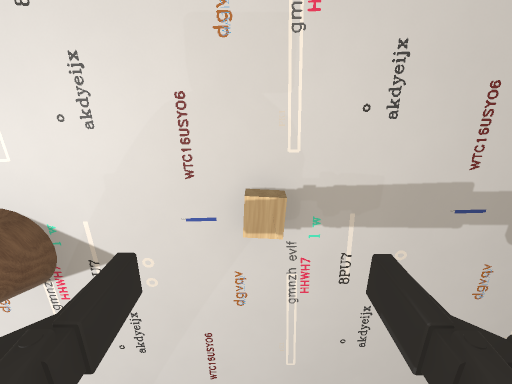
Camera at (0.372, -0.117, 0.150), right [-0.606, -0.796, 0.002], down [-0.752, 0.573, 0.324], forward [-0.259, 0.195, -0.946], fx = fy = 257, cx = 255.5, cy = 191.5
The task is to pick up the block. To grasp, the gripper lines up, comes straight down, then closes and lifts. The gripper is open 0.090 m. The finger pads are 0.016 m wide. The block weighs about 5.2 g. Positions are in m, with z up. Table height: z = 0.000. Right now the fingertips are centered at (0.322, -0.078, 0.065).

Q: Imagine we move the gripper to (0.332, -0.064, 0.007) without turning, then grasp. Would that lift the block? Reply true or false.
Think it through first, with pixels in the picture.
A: Open fingertips: (153, 214) and (300, 215)
Their height above the table: 0.007 m
Way in: clear.
The fingers overlap it by 0.007 m from their tips.
Width at the pads: 0.023 m
Once gripped, the pads press on it head-on.
Weight: about 5.2 g
Center of mass: (264, 213), 0.001 m horizontally from the middle of where it's gripped
The pads can hold that.
Answer: true

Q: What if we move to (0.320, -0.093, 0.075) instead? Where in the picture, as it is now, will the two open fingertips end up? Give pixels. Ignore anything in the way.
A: (161, 272) and (421, 274)

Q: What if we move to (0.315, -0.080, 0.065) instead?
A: (155, 282) and (381, 283)
